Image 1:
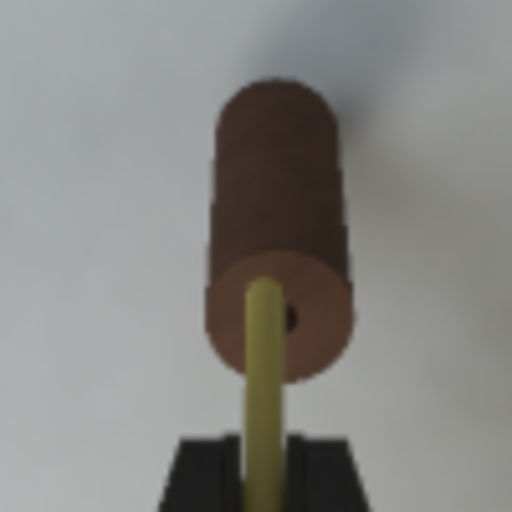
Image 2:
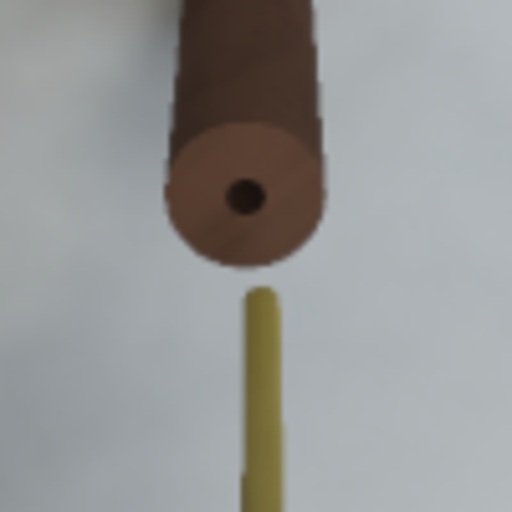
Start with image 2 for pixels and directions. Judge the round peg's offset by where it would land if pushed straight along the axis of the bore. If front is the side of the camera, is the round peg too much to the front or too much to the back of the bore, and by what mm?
Too much to the back, 8.0 mm.
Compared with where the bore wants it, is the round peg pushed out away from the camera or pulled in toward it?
Pushed out
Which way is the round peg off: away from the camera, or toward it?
away
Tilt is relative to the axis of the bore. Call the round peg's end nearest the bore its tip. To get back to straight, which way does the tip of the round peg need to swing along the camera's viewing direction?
Away from the camera
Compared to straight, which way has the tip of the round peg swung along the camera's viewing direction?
Toward the camera
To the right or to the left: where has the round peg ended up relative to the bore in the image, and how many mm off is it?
To the right, 1.8 mm
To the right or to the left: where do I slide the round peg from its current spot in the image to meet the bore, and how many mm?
To the left, 1.8 mm
